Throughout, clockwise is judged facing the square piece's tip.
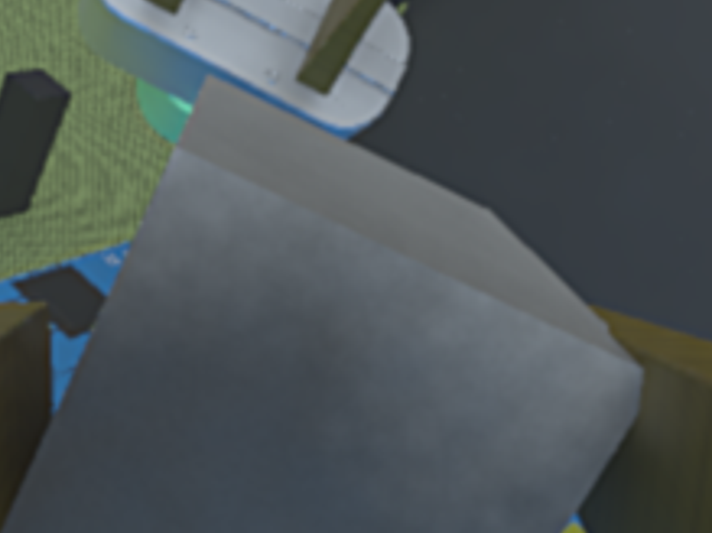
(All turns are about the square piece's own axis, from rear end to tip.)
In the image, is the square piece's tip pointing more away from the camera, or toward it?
Away

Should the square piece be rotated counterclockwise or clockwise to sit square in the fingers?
Clockwise

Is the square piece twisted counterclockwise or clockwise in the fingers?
Counterclockwise
